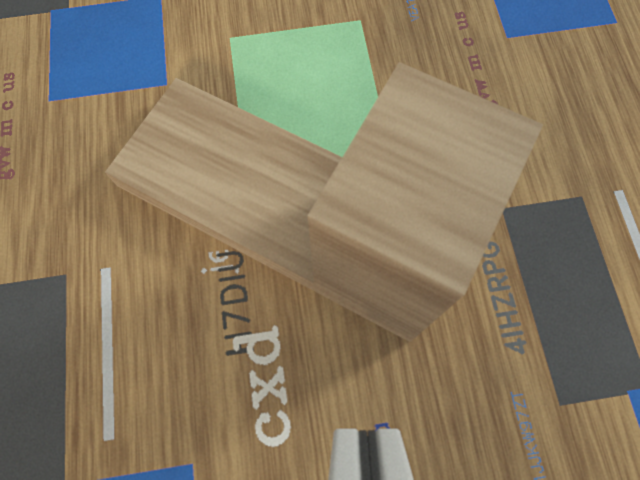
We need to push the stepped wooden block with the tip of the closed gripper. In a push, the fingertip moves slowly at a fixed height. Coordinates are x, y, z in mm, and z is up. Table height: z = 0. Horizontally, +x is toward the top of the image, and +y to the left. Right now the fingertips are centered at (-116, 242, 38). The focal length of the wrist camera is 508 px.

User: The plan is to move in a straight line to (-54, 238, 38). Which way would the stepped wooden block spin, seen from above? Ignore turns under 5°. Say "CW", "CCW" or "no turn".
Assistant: CCW

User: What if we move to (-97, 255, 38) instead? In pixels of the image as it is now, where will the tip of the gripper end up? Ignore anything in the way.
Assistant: (313, 369)

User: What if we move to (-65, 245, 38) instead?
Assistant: (348, 256)
